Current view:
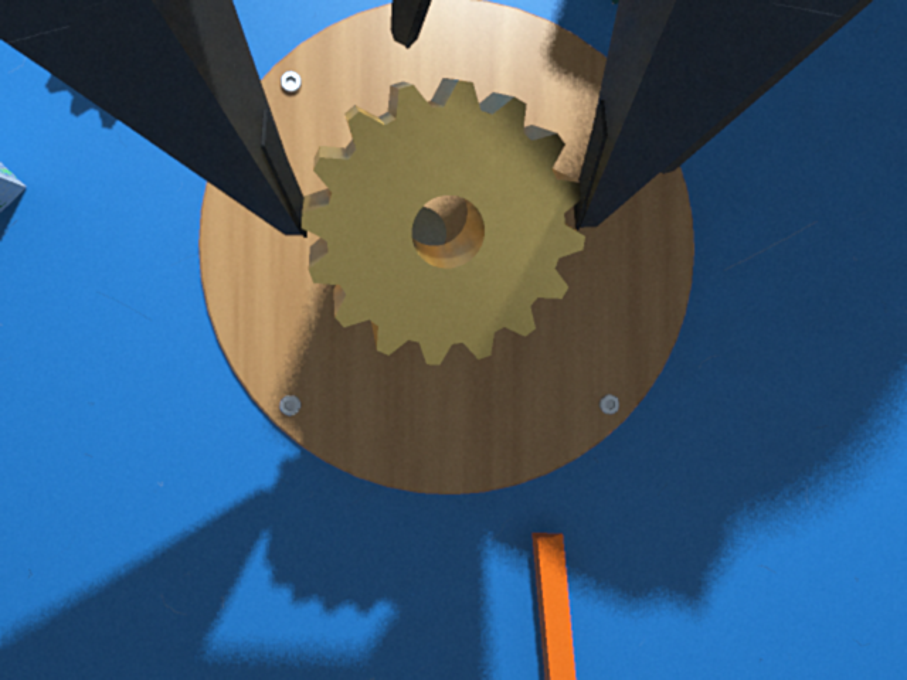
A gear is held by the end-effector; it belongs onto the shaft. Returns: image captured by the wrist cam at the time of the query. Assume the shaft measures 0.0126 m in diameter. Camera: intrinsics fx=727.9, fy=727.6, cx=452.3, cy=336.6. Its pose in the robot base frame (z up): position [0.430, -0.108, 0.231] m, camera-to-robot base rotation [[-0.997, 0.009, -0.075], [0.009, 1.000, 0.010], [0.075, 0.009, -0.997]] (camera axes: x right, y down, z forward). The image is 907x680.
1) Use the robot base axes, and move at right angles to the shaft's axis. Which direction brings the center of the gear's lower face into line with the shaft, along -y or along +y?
+y
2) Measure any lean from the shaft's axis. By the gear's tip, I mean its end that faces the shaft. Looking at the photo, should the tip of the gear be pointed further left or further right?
It should be pointed further right.
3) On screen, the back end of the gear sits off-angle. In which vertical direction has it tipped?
Down
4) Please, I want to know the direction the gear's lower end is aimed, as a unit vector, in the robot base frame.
[0.09, -0.35, -0.93]
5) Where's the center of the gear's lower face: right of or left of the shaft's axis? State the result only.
right
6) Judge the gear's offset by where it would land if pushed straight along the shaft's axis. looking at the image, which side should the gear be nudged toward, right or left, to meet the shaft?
left
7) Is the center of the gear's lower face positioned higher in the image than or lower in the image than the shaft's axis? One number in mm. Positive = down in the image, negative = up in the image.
-1.7
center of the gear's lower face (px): [434, 213]
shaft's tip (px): [419, 233]
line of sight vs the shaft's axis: 8 degrees
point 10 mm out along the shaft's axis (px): [420, 227]
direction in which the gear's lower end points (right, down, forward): [-0.17, -0.36, 0.92]
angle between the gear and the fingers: 42 degrees
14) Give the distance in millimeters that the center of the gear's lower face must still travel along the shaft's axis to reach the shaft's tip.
Hard to tell when looking along the axis: probably 16 to 34 mm. A look from the side would help.
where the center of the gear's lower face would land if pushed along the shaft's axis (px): [430, 225]
